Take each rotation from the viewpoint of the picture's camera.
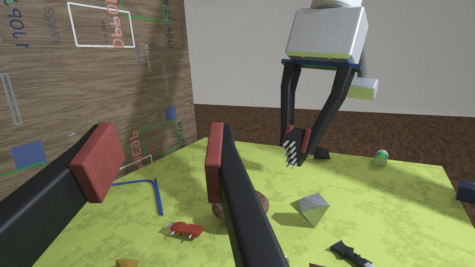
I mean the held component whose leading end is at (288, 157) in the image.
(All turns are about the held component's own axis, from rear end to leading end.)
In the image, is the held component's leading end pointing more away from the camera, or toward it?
Toward
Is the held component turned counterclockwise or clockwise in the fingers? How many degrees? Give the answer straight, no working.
Counterclockwise, 6°
